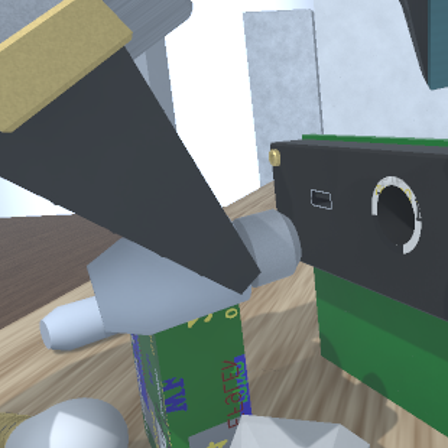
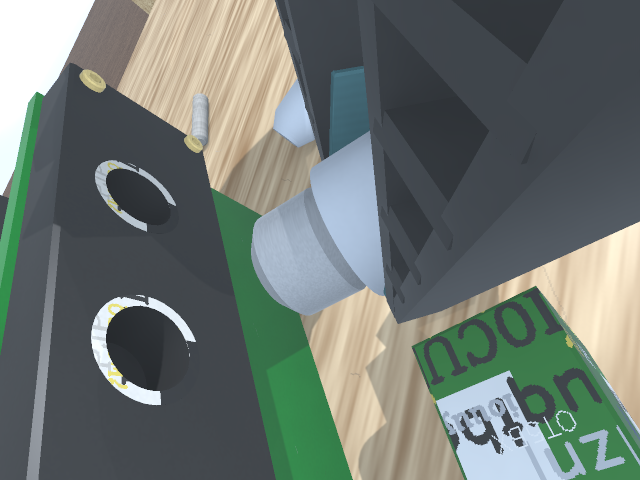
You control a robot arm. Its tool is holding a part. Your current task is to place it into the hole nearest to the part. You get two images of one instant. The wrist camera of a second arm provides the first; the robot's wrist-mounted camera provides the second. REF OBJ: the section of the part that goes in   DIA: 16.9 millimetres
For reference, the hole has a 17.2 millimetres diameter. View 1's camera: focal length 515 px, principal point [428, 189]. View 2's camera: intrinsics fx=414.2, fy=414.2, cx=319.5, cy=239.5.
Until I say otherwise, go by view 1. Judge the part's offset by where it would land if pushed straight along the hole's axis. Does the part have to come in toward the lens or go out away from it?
in
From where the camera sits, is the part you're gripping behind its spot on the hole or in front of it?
Behind
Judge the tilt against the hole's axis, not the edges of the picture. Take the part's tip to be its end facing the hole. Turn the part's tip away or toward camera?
away
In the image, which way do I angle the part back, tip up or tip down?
Tip down
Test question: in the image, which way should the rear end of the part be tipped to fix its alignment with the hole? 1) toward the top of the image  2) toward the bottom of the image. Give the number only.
1
